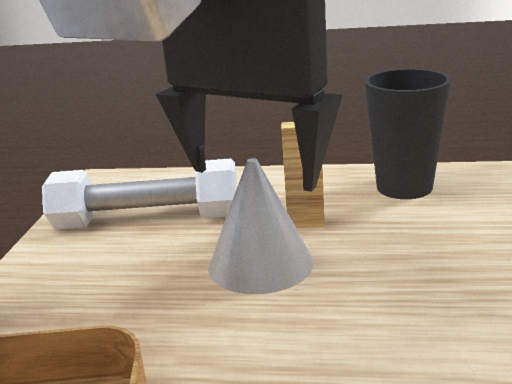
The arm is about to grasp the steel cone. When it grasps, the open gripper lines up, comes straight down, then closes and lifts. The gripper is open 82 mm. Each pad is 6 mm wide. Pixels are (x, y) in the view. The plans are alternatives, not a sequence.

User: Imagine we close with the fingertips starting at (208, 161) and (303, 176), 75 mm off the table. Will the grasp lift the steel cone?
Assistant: No.

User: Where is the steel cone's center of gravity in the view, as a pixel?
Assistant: (258, 237)

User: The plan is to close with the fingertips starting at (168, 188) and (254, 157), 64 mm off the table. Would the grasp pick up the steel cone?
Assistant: No.
